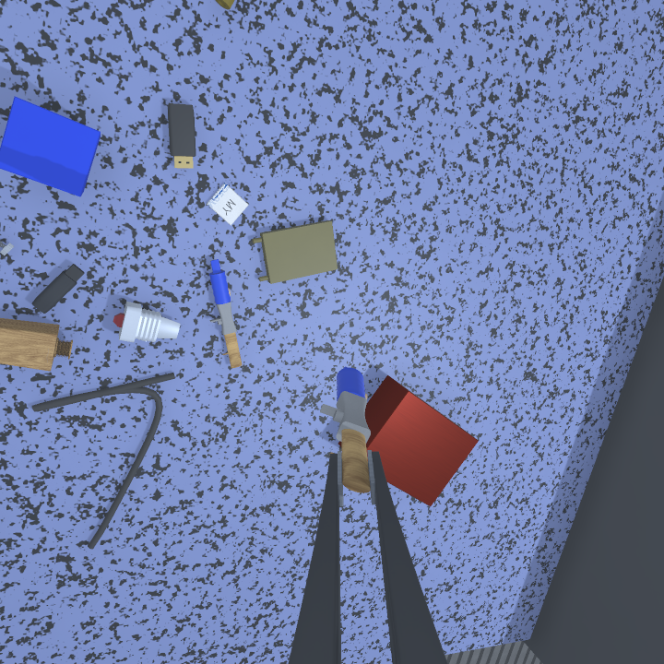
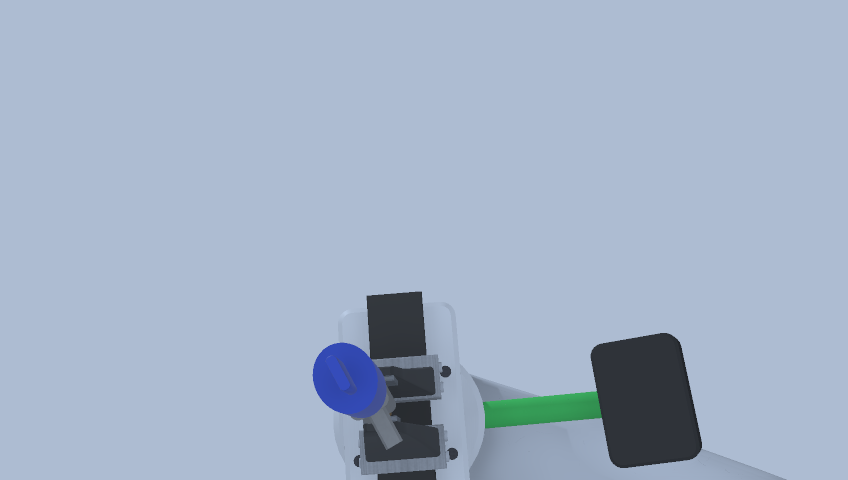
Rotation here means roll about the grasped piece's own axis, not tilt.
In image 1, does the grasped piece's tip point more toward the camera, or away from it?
away

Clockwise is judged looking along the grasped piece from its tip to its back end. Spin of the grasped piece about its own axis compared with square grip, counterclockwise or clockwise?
counterclockwise

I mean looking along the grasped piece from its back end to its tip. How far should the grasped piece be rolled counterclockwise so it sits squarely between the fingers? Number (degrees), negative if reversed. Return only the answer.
25

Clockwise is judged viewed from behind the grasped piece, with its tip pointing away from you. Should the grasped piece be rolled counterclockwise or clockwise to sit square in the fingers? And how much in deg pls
counterclockwise, 25°
